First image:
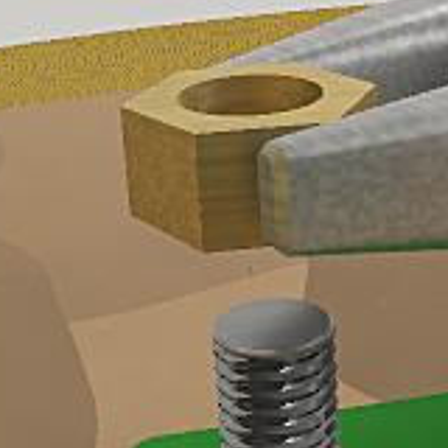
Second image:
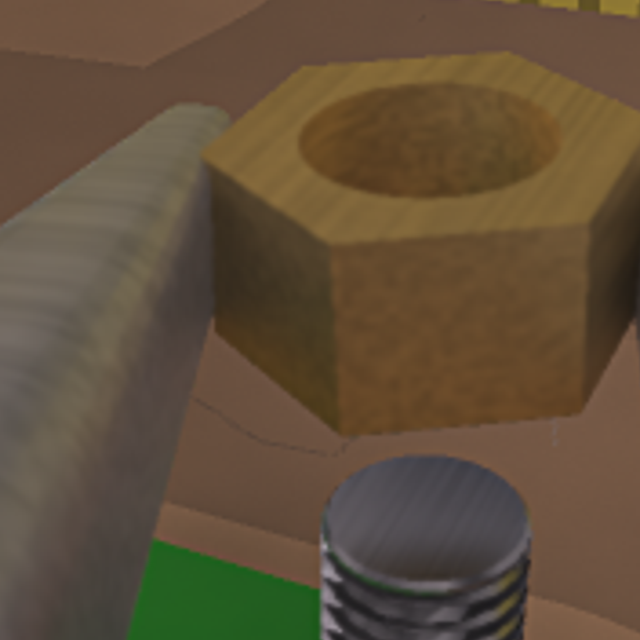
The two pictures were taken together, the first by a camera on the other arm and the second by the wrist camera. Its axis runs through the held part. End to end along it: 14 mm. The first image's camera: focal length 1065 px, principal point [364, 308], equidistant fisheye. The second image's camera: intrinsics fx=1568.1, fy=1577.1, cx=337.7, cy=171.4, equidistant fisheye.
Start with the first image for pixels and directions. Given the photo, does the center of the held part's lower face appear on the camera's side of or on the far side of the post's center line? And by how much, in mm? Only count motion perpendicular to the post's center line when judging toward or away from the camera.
camera's side, 0.6 mm

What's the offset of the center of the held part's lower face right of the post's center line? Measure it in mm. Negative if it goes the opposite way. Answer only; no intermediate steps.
-1.1

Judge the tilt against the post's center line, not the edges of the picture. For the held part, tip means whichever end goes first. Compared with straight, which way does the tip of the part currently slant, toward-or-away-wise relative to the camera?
Away from the camera

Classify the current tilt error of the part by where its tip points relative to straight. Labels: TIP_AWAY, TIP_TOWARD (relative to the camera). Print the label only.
TIP_AWAY
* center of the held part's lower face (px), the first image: [254, 203]
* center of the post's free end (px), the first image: [272, 322]
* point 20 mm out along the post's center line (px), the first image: [262, 170]
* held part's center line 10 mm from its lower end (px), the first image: [251, 123]
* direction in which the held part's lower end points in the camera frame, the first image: [0.00, 0.88, 0.47]
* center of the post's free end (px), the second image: [427, 515]
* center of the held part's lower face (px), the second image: [434, 318]
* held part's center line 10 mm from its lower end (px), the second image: [431, 186]
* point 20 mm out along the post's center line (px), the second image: [434, 279]
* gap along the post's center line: 16.1 mm
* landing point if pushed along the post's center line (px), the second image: [427, 504]
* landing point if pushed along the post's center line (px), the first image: [263, 325]

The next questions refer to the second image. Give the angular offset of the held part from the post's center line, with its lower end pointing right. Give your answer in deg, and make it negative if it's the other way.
2.3
